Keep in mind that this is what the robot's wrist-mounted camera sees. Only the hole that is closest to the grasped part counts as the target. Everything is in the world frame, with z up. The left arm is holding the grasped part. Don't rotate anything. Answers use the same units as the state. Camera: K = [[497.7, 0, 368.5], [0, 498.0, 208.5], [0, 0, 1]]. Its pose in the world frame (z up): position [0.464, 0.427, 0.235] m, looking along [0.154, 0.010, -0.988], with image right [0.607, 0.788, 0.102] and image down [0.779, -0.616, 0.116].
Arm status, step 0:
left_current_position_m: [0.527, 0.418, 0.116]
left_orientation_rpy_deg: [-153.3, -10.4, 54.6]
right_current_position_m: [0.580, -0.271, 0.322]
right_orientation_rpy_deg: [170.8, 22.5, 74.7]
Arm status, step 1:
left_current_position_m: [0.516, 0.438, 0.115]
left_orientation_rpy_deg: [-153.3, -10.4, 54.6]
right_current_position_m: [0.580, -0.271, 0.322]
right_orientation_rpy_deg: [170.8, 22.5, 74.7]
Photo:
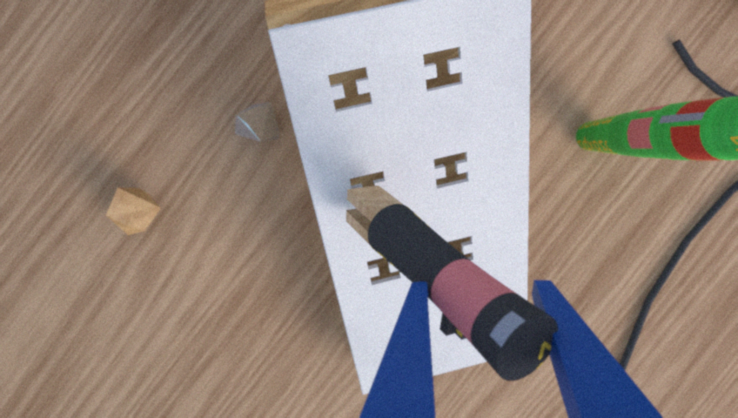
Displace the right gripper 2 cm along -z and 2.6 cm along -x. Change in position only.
[-0.026, 0.000, -0.020]
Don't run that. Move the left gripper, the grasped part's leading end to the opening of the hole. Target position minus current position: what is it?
[-0.001, 0.005, -0.003]
